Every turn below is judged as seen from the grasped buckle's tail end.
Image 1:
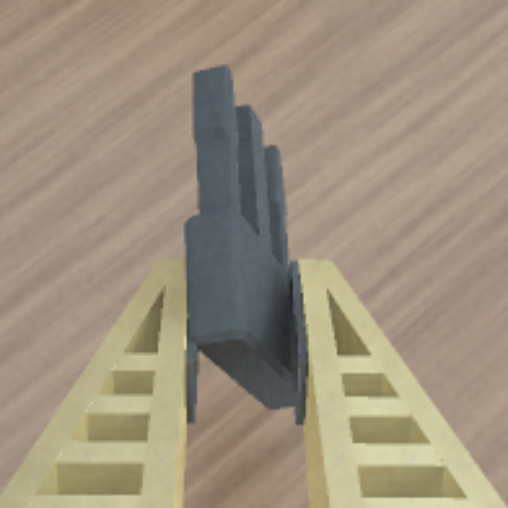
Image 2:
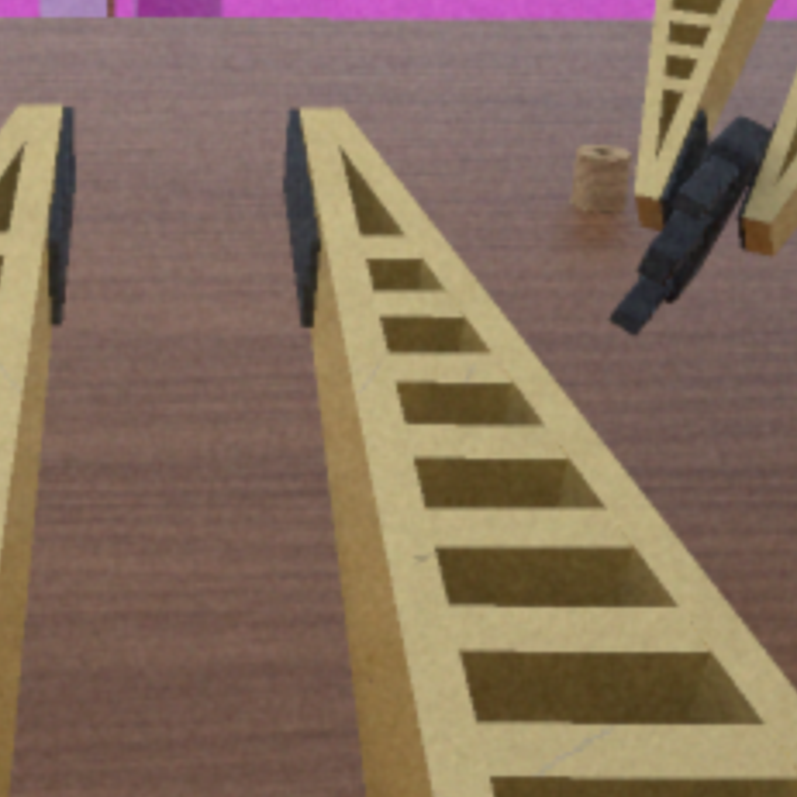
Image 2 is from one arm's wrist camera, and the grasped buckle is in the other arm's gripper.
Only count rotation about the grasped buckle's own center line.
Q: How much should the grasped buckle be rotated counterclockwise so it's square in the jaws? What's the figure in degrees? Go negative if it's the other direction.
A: -20
